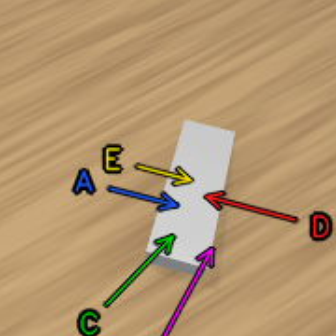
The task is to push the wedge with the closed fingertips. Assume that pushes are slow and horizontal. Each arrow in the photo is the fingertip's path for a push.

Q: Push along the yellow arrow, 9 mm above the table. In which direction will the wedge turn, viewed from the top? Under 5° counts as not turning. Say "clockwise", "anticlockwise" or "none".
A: clockwise
